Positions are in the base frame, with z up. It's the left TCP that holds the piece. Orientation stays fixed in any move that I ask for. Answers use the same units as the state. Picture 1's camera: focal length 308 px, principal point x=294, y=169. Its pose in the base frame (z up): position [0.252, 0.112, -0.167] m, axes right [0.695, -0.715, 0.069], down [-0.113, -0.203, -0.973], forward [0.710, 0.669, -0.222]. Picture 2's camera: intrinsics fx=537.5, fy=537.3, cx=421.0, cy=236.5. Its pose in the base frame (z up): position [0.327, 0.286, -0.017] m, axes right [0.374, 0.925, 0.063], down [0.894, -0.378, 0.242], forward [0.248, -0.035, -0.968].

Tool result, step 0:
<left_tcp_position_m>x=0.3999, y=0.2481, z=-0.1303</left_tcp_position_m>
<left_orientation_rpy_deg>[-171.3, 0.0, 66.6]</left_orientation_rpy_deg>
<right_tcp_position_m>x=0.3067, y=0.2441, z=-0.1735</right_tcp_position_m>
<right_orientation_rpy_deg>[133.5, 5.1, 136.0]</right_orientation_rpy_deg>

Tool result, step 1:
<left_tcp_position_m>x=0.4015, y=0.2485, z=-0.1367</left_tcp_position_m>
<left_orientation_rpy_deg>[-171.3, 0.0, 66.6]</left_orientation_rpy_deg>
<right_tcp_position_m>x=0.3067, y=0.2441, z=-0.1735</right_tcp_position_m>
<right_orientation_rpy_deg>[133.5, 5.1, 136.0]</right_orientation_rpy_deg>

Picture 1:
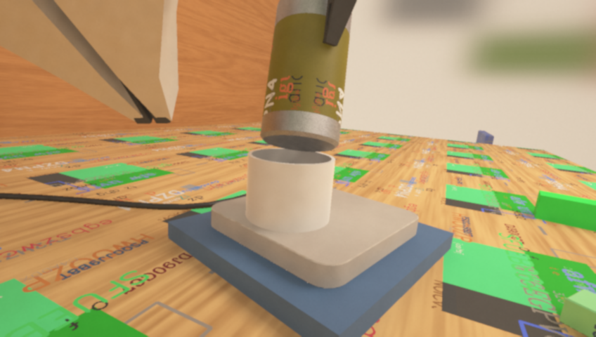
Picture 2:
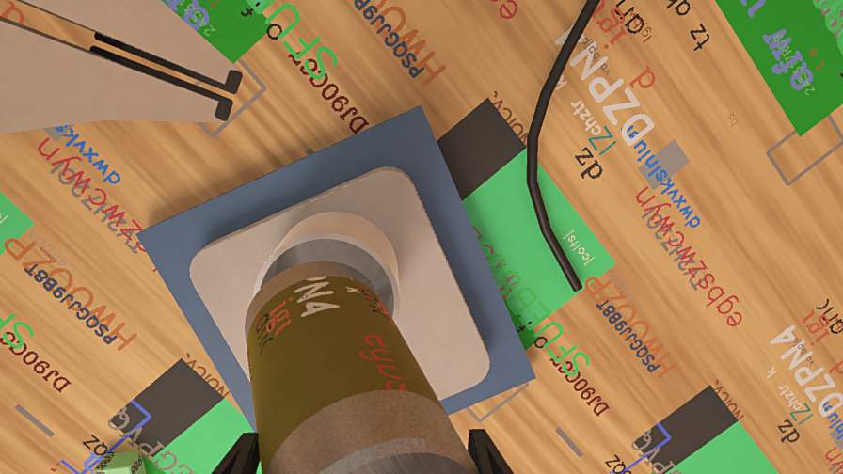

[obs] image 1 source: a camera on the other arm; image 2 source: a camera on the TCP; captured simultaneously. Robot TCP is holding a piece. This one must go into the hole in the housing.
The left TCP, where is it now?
x=0.4015, y=0.2485, z=-0.1367
